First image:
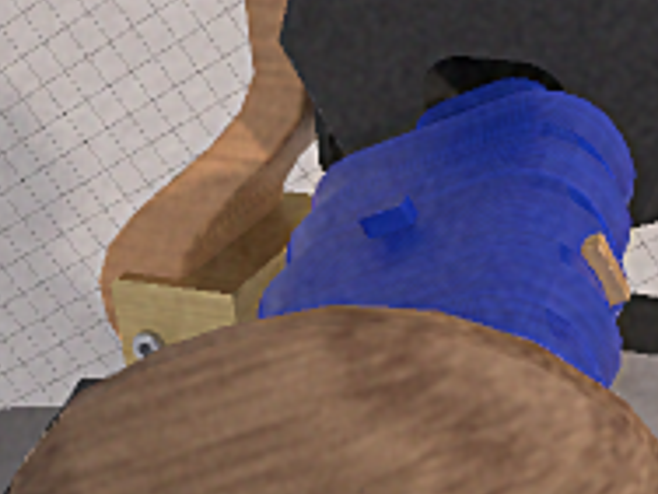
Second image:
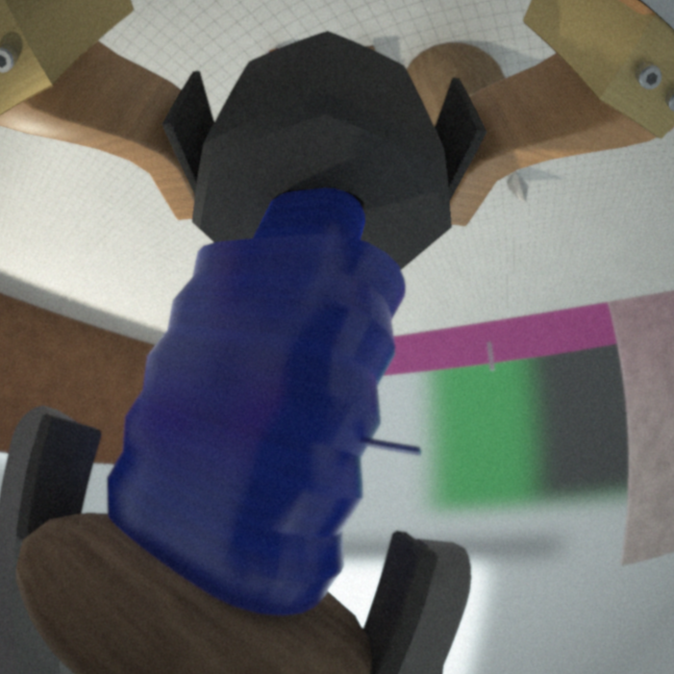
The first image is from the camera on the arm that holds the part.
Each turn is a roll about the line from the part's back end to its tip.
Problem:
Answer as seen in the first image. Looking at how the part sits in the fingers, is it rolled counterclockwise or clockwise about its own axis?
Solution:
Counterclockwise
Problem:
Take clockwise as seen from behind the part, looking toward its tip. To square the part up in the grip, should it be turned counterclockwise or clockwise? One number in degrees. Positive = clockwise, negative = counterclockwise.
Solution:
20.9
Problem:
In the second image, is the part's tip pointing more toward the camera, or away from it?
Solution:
Away
